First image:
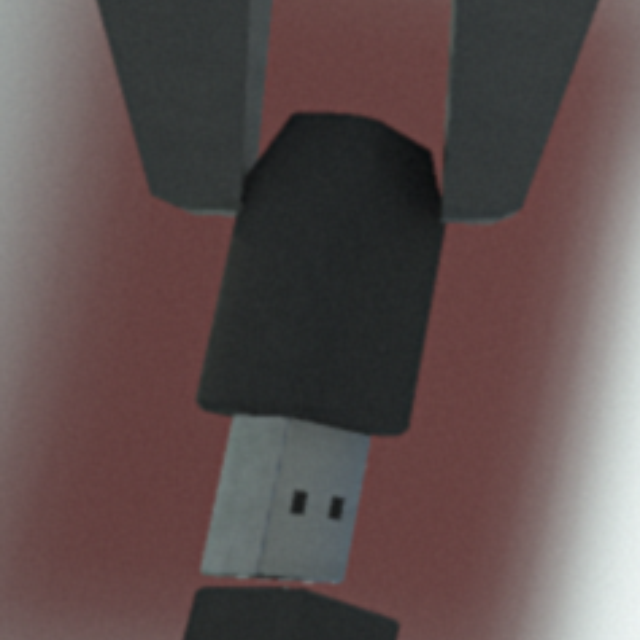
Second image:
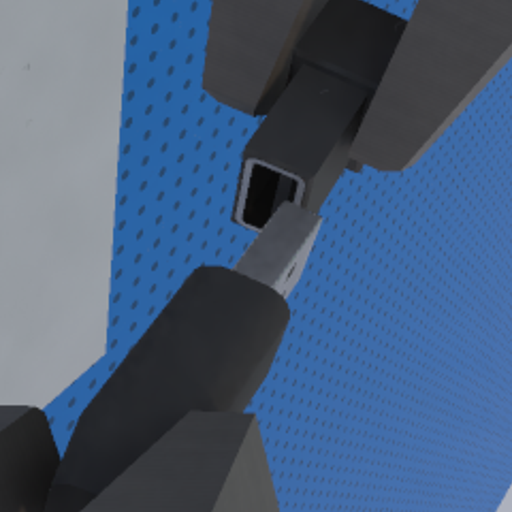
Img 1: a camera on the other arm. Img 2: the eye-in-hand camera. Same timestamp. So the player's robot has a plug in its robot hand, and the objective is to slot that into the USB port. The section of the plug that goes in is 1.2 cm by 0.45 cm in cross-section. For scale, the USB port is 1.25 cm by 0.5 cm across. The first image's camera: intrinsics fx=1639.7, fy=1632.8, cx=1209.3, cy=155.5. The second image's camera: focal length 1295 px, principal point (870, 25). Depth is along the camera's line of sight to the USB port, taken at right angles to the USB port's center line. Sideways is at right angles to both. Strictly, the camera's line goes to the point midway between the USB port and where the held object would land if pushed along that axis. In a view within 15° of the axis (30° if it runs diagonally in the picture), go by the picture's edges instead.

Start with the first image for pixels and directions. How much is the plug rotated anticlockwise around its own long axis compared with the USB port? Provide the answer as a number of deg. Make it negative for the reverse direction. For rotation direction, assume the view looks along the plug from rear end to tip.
-1
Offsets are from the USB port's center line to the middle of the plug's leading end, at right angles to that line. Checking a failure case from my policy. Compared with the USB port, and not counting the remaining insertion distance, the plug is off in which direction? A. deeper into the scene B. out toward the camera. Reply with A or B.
A
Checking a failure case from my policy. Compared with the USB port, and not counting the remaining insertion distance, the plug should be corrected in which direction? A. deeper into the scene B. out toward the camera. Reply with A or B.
B
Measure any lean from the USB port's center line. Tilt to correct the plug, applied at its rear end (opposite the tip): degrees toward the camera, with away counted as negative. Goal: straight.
-8°
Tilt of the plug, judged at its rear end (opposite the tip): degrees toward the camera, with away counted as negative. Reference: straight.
8°
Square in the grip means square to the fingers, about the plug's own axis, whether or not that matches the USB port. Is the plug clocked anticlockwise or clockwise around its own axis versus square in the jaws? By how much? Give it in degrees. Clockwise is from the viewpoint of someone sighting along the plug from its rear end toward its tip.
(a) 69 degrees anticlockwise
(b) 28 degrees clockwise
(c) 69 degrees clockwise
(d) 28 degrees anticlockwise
b
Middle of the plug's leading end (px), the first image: (274, 579)
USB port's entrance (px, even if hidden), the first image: (305, 603)
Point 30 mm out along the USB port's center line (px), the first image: (393, 233)
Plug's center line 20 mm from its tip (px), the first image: (326, 323)
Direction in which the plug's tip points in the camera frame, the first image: [-0.04, 0.96, -0.28]
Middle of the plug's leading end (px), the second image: (292, 240)
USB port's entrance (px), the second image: (269, 201)
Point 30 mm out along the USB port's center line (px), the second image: (104, 448)
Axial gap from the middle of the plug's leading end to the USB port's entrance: 2 mm
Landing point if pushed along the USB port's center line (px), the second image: (301, 225)
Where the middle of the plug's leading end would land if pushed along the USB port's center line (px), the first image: (267, 606)
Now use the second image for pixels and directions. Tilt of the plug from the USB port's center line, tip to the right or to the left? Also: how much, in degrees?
Right, 3 degrees
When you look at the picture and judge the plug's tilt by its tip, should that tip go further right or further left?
The tip should go further left.
